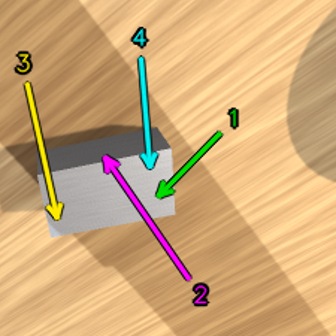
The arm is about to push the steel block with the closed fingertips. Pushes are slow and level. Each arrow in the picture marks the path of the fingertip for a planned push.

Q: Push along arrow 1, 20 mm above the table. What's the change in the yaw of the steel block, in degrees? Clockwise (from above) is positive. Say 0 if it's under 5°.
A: 18
